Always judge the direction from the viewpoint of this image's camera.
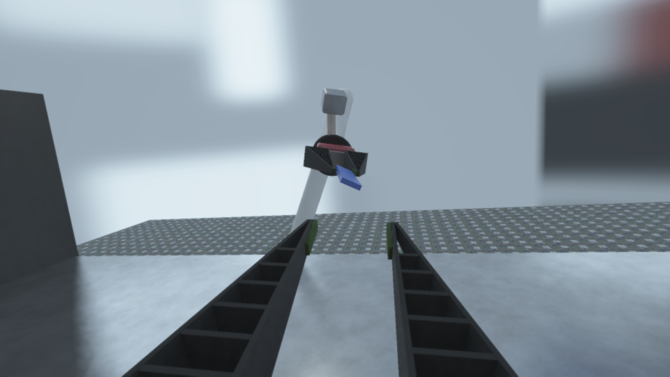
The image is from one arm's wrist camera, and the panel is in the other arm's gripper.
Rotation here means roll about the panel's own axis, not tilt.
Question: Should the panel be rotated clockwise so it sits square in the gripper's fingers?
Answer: no
